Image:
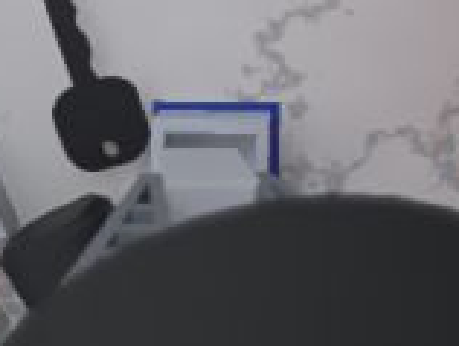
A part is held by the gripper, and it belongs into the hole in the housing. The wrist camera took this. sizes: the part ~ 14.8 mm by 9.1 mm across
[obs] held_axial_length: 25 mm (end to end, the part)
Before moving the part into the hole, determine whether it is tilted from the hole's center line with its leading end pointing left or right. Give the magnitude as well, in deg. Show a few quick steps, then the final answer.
Leading end at [194, 171]
20 mm back along its center line: [208, 201]
If it were straight, that would be at [182, 194]
The difference has a component of 25.7 px right
At about 6.19 px/mm, that's 25.7 / 6.19 = 4.2 mm
Its tail end leans asin(4.2 / 20) = 12° that way, so its leading end points left
Answer: left, 12°

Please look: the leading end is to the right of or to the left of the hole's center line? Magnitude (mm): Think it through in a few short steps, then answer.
Leading end at [194, 171], hole at [209, 164]
Gap along the axis ≈ 8.2 mm
Pushed straight in, it lands at [198, 163]
Its miss has a component of 10.4 px left
Scale that way ≈ 5.14 px/mm
Offset = 10.4 / 5.14 = 2.0 mm
Answer: left, 2.0 mm

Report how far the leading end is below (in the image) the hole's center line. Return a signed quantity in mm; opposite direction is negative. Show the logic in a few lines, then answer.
Leading end at [194, 171], hole at [209, 164]
Gap along the axis ≈ 8.2 mm
Pushed straight in, it lands at [198, 163]
Its miss has a component of 0.4 px toward the top of the picture
Scale that way ≈ 5.06 px/mm
Offset = 0.4 / 5.06 = 0.1 mm
Answer: -0.1

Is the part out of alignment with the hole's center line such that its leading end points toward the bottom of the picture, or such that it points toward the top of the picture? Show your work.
Leading end at [194, 171]
20 mm back along its center line: [208, 201]
If it were straight, that would be at [182, 194]
The difference has a component of 7.0 px toward the bottom of the picture
At about 6.03 px/mm, that's 7.0 / 6.03 = 1.2 mm
Its tail end leans asin(1.2 / 20) = 3° that way, so its leading end points toward the top of the picture
Answer: up

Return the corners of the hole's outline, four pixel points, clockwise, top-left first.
[163, 132], [256, 133], [254, 196], [162, 193]

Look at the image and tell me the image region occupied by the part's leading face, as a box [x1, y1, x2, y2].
[158, 151, 230, 190]

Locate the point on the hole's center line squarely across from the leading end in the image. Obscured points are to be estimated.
[205, 172]

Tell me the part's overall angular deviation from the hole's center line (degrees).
12°
